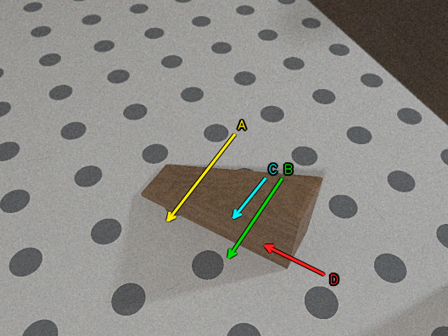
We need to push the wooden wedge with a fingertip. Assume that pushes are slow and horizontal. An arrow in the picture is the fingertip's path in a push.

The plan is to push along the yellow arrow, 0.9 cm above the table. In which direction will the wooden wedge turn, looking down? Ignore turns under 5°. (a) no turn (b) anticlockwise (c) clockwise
b
